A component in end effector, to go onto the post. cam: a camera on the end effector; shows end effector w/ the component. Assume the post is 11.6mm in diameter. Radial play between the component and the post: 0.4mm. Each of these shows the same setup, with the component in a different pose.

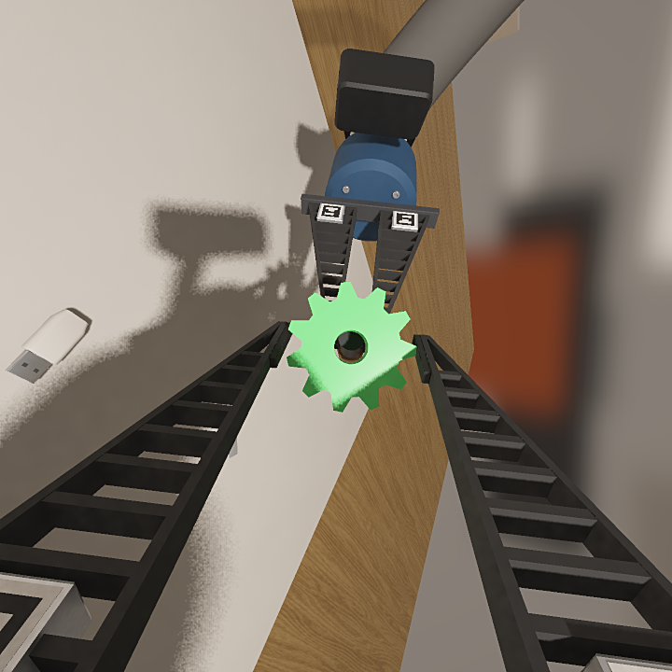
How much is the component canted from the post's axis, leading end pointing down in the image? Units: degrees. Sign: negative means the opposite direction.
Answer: -6.4
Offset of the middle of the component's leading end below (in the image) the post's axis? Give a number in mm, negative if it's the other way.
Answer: +5.3
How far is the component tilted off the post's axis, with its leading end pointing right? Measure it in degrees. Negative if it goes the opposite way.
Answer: -2.1
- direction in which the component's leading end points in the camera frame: [0.00, 0.03, 1.00]

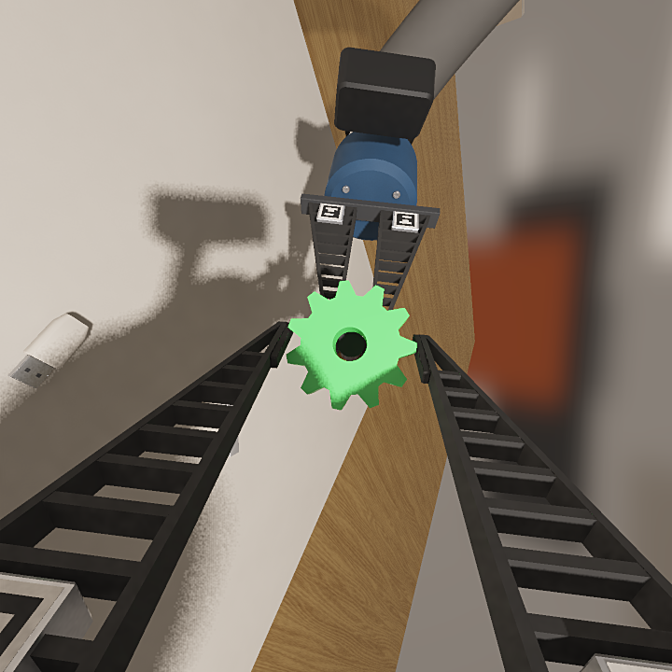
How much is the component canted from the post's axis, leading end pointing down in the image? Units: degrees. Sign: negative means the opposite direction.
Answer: +1.2
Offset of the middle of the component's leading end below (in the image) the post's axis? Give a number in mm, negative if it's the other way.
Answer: +2.4
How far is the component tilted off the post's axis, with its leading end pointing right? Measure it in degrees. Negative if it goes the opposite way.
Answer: +2.9
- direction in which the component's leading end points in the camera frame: [0.09, 0.13, 0.99]

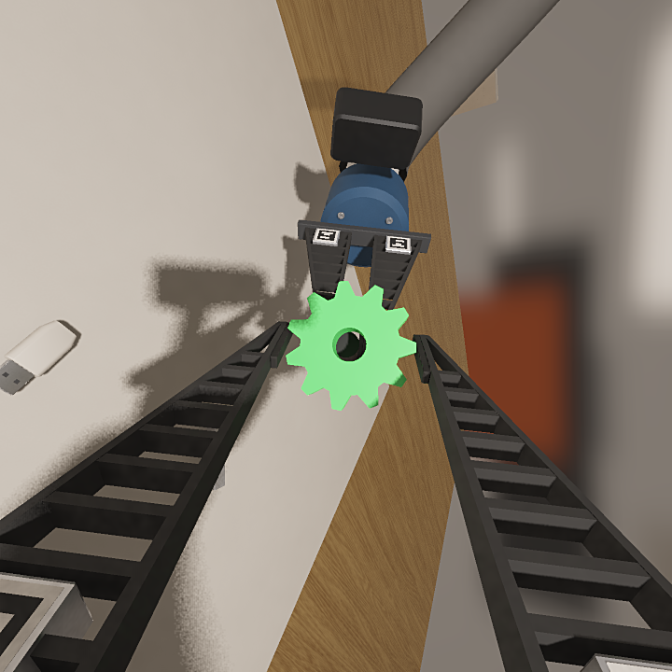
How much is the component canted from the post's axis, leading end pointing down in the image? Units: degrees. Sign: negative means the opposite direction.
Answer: -8.4
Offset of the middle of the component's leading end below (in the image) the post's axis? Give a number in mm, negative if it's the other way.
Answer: +3.2
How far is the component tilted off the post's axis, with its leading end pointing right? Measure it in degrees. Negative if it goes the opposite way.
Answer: +5.5
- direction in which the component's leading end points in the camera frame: [0.12, 0.12, 0.99]

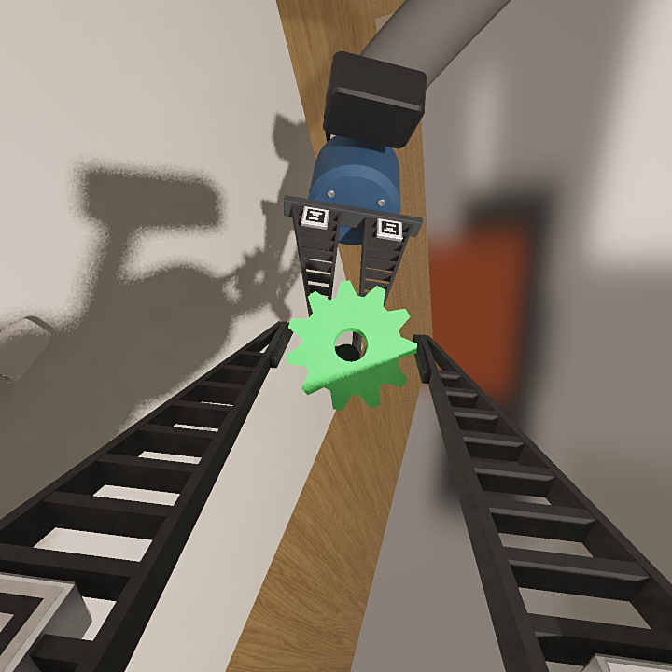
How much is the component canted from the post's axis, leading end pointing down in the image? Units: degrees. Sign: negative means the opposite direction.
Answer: +0.9
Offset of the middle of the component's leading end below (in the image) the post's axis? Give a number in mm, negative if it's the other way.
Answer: -3.6
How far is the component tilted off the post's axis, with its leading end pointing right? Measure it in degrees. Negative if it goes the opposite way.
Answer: +6.6
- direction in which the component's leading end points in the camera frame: [0.04, 0.11, 0.99]

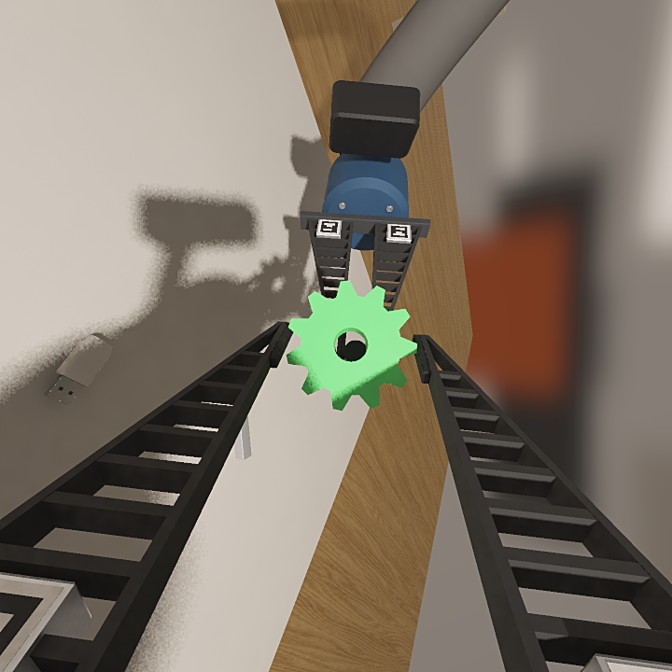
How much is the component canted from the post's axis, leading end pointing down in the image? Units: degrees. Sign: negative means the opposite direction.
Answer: 0.0
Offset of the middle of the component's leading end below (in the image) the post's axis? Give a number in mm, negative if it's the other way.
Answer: -0.1
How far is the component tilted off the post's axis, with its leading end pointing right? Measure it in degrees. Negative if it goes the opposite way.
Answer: 0.0
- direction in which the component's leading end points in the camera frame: [0.04, 0.11, 0.99]

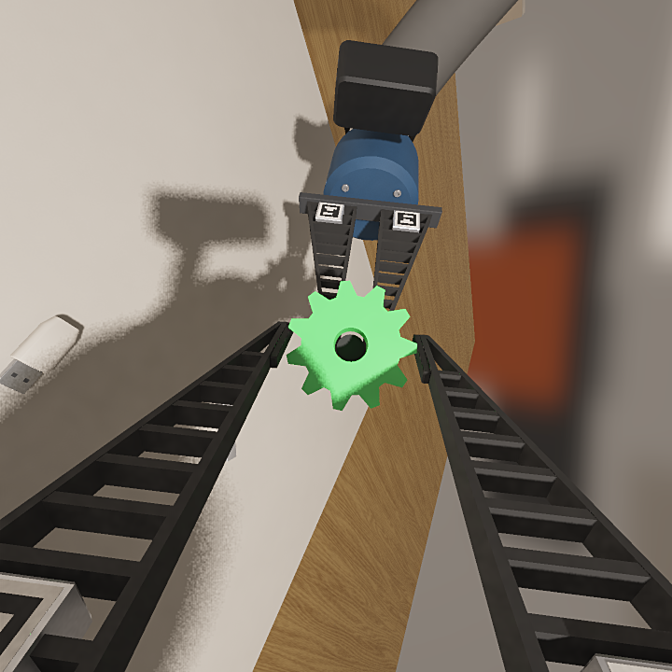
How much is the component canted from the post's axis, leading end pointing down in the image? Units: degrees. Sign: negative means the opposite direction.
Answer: 0.0
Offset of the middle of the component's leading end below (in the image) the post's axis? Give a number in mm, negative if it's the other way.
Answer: 0.0
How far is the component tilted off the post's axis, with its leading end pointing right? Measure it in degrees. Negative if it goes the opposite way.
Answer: 0.0
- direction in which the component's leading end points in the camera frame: [0.04, 0.11, 0.99]

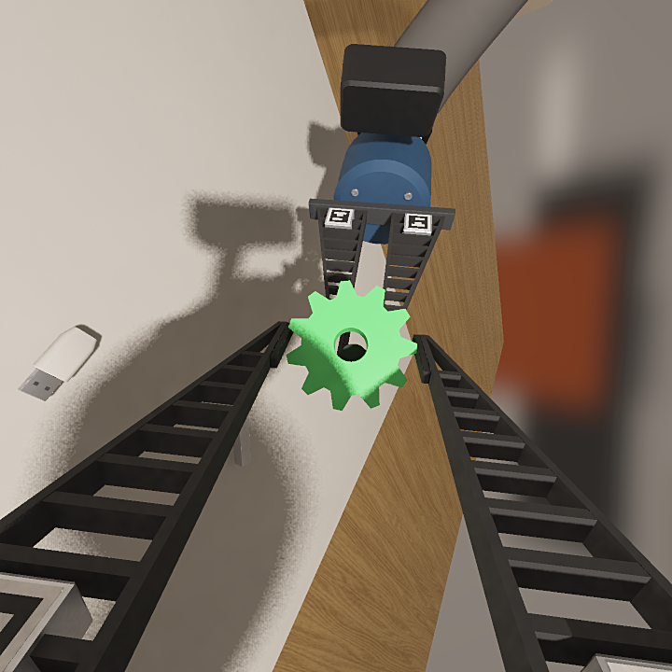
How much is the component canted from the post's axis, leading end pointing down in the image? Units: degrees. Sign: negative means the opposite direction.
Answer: -0.2
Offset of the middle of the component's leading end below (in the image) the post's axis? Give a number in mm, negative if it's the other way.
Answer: -4.1
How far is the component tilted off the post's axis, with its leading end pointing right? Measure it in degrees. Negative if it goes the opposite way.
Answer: -4.2
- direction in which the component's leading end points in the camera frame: [0.04, 0.11, 0.99]

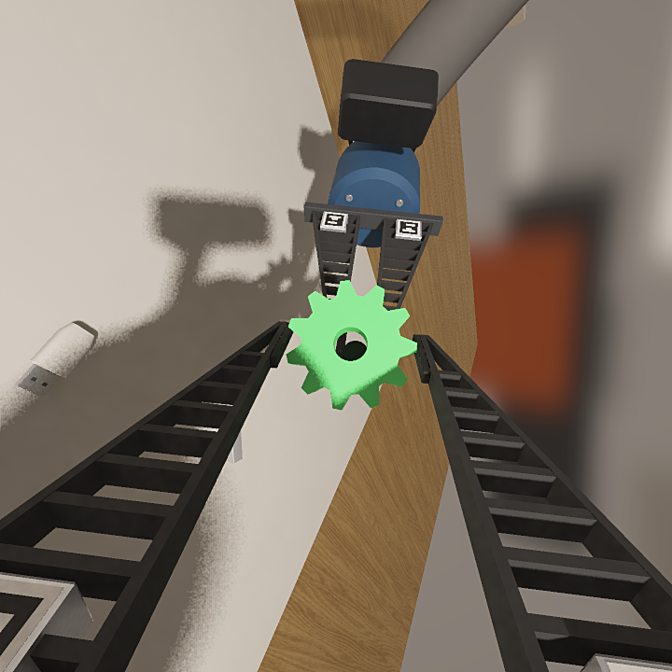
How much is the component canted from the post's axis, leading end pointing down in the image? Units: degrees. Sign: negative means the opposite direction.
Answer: +0.8
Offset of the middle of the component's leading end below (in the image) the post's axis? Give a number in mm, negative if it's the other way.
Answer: -1.8
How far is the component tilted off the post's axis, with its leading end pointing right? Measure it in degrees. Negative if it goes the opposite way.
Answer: +0.6
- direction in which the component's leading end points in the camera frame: [0.05, 0.14, 0.99]
